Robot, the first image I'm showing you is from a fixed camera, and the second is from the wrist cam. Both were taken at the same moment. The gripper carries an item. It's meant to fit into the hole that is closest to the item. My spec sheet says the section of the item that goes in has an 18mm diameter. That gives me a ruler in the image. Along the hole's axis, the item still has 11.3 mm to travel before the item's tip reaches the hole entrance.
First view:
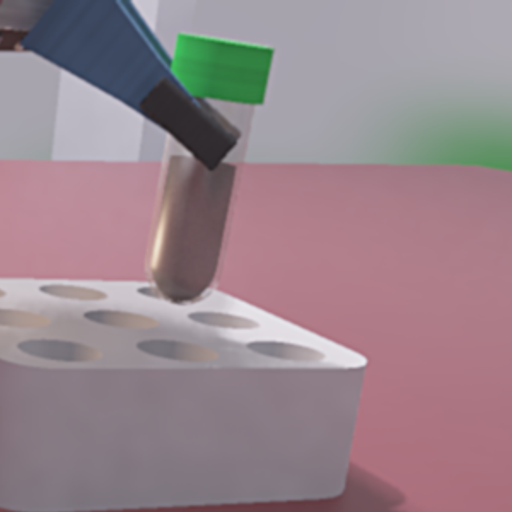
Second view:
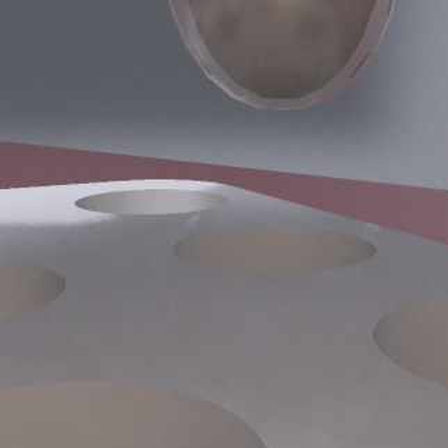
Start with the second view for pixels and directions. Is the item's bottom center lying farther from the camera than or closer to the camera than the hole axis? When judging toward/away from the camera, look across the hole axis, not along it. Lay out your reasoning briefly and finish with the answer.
The second view: bottom at (280, 109), hole at (274, 246)
The first view: bottom at (176, 303), hole at (177, 350)
Let g be the gap along the axis, d the offset away from the second view's camera, and s the offset to the right in the second view
s ≈ 0.5 mm
In the second view it looks 10.7 mm out along the axis: 0.98 g + 0.21 d = 10.7
In the first view it looks -1.6 mm across the axis (right is positive): 1.0 d - 0.03 s = -1.6
Solving: g = 11.3 mm, d = -1.6 mm
Answer: Closer
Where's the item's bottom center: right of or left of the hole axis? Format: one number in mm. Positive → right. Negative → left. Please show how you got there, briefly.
Bottom at (280, 109), hole at (274, 246)
Gap along the axis ≈ 11.3 mm
Pushed straight in, it lands at (280, 250)
Its miss has a component of 5.7 px right
Scale that way ≈ 10.47 px/mm
Offset = 5.7 / 10.47 = 0.5 mm
Answer: 0.5
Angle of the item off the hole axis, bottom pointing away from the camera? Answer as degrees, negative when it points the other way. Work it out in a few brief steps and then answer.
If it were straight, the item would be seen about 88° from end-on
It's seen about 90° from end-on
Its upper end leans 90 - 88 = 2° farther from the camera, so its bottom points closer to the camera
Answer: -2
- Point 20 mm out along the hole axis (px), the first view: (188, 266)
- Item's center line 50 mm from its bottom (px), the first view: (217, 85)
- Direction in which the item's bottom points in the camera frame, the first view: [-0.15, 0.95, 0.29]
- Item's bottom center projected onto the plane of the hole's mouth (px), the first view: (170, 349)
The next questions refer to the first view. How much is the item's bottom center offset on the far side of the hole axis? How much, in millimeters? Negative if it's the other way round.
-0.5
